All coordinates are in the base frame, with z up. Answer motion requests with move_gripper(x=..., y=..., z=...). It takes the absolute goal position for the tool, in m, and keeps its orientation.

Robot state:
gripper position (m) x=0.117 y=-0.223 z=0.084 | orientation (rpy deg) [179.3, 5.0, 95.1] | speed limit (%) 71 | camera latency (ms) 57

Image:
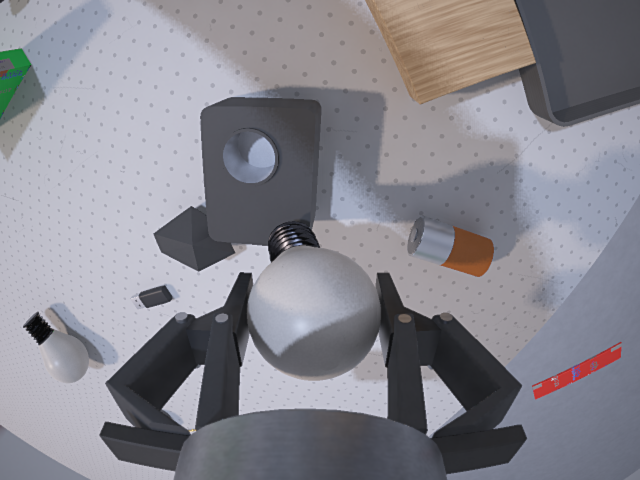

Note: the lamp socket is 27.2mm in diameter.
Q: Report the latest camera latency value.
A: 57 ms
